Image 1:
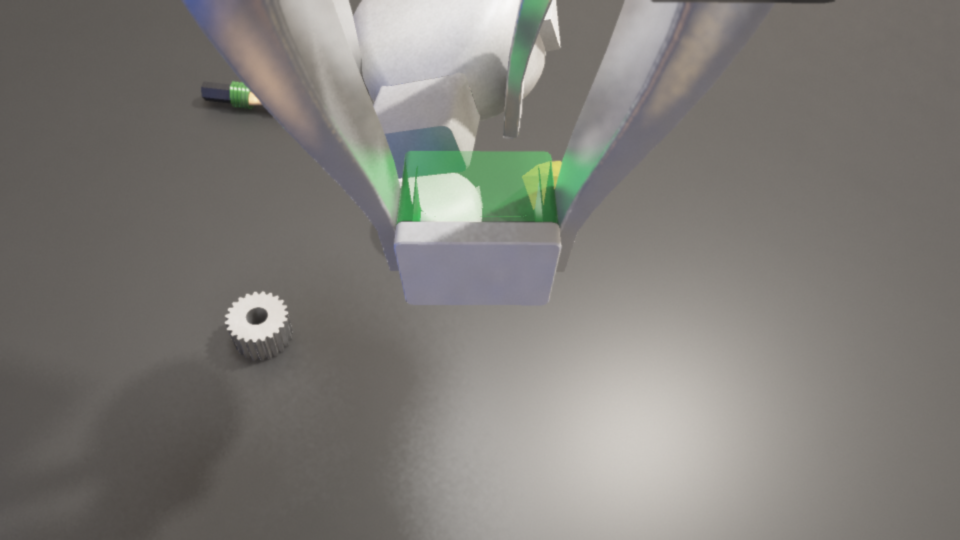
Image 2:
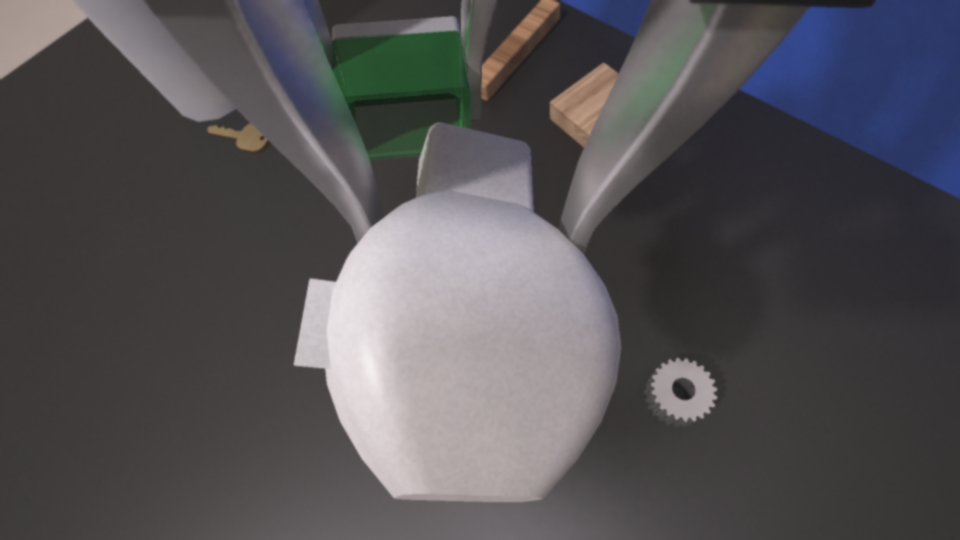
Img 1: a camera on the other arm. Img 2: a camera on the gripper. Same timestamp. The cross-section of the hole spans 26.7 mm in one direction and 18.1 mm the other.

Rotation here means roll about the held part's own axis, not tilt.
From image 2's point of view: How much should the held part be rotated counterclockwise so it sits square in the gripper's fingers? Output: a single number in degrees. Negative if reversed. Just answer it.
16.6
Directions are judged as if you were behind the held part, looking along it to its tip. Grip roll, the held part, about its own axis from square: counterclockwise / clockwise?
clockwise
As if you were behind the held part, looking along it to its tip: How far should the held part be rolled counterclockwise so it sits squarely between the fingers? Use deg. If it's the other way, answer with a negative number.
16.6
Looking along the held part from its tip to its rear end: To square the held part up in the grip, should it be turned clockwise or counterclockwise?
clockwise
